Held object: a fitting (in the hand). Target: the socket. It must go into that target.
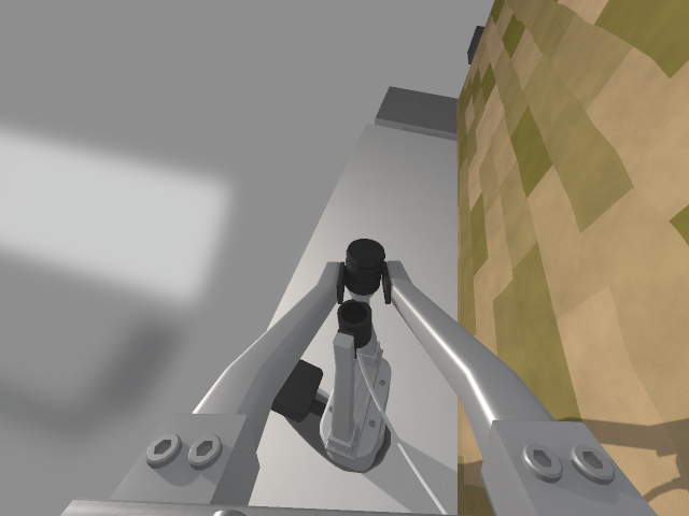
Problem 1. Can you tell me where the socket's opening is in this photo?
[354, 312]
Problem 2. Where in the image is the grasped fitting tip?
[360, 294]
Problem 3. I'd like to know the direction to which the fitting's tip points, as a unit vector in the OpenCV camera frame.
[-0.04, 0.74, 0.67]
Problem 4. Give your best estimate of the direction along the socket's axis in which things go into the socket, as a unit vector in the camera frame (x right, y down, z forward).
[0.06, 0.74, 0.67]
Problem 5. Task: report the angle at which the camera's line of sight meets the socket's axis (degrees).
37
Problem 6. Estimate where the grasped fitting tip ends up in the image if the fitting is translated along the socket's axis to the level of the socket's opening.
[360, 305]
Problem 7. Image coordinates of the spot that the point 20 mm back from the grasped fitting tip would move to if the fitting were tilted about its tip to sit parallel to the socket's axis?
[359, 268]
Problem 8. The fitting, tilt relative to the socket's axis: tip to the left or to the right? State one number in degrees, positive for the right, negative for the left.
-6
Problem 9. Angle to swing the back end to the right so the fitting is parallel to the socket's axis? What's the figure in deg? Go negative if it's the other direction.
-6
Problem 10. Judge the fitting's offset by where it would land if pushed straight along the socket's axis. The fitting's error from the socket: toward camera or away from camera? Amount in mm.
Away from camera, 5.1 mm.
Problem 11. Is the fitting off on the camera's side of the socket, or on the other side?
the other side
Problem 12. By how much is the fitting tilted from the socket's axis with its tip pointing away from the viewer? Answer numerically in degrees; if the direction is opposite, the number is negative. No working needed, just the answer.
0
